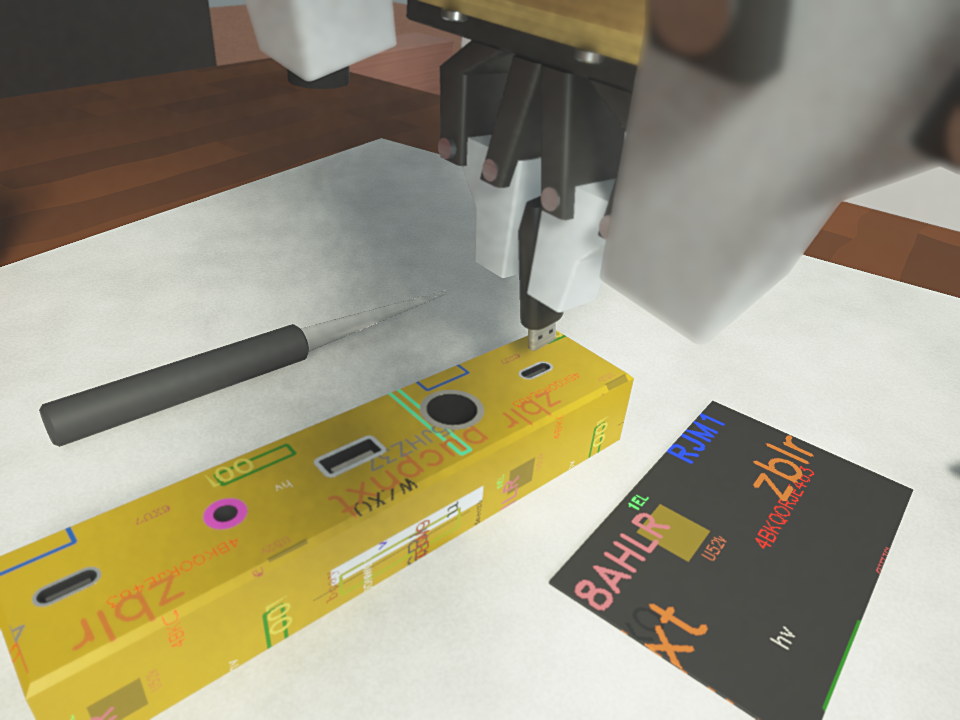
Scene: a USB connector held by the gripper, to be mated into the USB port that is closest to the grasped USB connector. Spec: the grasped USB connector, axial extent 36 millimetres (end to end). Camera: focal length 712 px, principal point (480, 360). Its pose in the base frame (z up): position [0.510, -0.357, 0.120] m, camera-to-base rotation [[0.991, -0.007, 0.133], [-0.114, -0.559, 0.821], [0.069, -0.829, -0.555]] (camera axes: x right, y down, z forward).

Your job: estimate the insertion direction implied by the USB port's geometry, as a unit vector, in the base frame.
[0.00, 0.00, -1.00]
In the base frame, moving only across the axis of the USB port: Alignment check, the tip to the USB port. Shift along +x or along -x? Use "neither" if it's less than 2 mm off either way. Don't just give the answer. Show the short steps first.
Move right ≈ -0.6 mm, along [0.97, -0.26, 0.00]
Move farther from the camera ≈ 0.3 mm, along [0.26, 0.97, 0.00]
x: -0.6 × 0.97 + 0.3 × 0.26 = -0.5 mm
Answer: neither
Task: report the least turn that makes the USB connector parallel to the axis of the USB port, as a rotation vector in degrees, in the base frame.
[-1, 7, 0]
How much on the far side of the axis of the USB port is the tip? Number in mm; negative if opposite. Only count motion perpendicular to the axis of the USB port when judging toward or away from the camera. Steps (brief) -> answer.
Tip at (542, 343), USB port at (535, 370)
Gap along the axis ≈ 8.2 mm
Pushed straight in, it lands at (538, 371)
Its miss has a component of 0.6 px closer to the camera
Scale that way ≈ 2.27 px/mm
Offset = 0.6 / 2.27 = 0.3 mm
Answer: -0.3
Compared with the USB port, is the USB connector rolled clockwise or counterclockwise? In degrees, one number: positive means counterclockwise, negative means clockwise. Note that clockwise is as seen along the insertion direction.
0
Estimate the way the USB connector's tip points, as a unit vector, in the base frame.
[0.13, 0.02, -0.99]
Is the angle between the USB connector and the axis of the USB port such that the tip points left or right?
right
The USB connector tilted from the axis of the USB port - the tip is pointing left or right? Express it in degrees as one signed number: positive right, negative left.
7
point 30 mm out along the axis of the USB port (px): (550, 260)
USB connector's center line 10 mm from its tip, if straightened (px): (547, 307)
